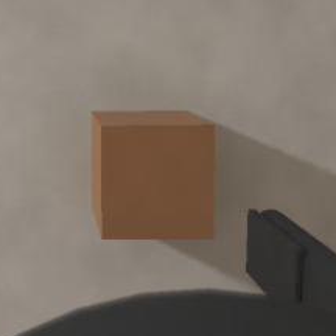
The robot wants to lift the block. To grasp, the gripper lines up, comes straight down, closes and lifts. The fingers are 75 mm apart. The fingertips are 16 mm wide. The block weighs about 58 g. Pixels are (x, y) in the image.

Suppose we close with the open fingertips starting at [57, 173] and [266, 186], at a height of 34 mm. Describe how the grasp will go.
It's held firmly, and lifts cleanly.
